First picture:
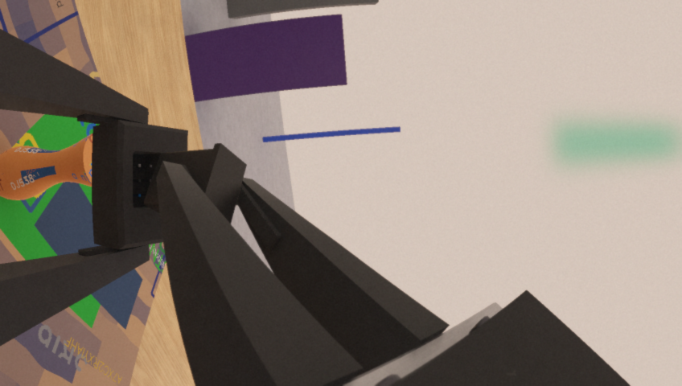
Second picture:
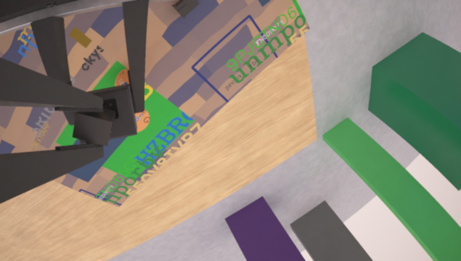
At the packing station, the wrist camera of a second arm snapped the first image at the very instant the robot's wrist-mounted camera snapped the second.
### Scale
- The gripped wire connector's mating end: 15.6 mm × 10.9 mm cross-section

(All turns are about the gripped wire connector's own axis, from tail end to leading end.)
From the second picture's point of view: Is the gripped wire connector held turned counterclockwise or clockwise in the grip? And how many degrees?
15 degrees clockwise
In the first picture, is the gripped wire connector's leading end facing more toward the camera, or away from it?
away
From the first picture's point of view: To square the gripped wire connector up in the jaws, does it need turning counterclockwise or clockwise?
counterclockwise
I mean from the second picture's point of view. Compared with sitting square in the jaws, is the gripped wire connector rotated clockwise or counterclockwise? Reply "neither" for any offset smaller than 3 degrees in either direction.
clockwise
